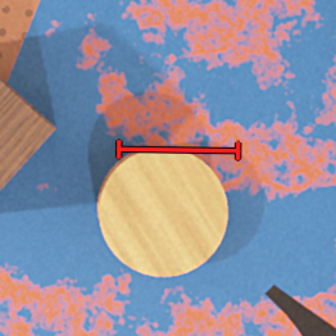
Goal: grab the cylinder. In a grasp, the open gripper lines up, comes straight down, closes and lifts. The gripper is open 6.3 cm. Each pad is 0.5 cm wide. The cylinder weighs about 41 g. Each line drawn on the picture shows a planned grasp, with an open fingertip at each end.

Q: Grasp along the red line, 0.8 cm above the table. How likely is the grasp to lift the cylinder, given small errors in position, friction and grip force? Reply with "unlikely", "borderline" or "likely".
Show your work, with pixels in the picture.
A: Open fingertips: (118, 149) and (238, 150)
Way in: clear.
The fingers overlap it by 1.3 cm from their tips.
They only catch its edge, so the first finger pushes it aside.
Answer: unlikely
